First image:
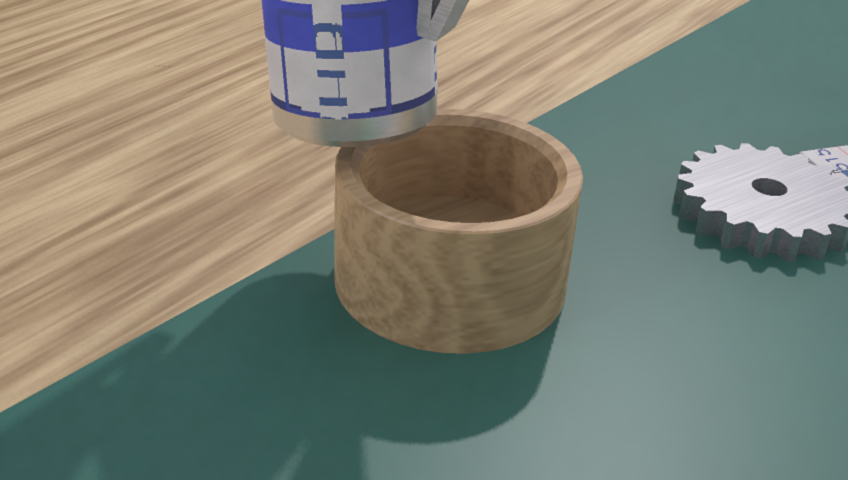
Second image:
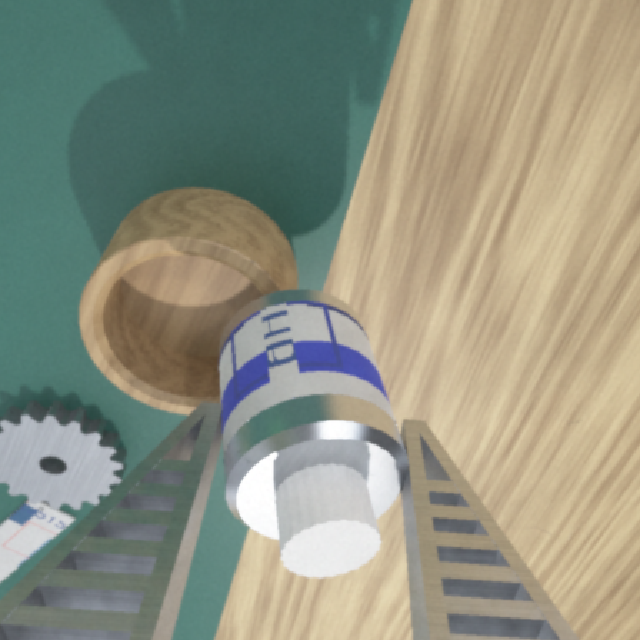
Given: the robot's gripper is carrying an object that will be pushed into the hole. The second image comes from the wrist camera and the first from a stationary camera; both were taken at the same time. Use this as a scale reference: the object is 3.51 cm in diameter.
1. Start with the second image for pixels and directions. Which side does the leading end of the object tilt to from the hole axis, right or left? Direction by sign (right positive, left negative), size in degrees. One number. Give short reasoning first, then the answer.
Leading end at (293, 345)
50 mm back along its center line: (325, 520)
If it were straight, that would be at (289, 508)
The difference has a component of 39.0 px right
At about 5.59 px/mm, that's 39.0 / 5.59 = 7.0 mm
Its rear end leans asin(7.0 / 50) = 8° that way, so its leading end points left
=> -8
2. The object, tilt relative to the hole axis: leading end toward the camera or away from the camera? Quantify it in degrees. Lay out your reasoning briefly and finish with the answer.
Leading end at (293, 345)
50 mm back along its center line: (325, 520)
If it were straight, that would be at (289, 508)
The difference has a component of 10.6 px away from the camera
At about 3.78 px/mm, that's 10.6 / 3.78 = 2.8 mm
Its rear end leans asin(2.8 / 50) = 3° that way, so its leading end points toward the camera
=> Toward, 3°
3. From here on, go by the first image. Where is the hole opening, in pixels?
(459, 164)
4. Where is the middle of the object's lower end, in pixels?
(356, 120)
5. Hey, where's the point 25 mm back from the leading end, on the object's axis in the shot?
(349, 4)
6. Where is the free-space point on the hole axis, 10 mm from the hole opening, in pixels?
(462, 121)
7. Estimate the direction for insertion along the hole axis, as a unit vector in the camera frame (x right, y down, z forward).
[-0.05, 0.83, 0.55]
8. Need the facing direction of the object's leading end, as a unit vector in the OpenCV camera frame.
[0.03, 0.90, 0.44]
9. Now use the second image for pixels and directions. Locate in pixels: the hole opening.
(190, 336)
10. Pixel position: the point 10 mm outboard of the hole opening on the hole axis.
(184, 360)
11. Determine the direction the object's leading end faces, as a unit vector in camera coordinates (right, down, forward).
[-0.18, -0.67, 0.72]
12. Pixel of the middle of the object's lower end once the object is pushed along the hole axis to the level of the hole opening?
(293, 337)
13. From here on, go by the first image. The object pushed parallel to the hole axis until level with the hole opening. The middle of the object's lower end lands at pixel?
(356, 134)
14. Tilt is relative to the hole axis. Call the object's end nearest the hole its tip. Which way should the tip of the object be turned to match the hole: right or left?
Left
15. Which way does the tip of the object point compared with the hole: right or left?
Right
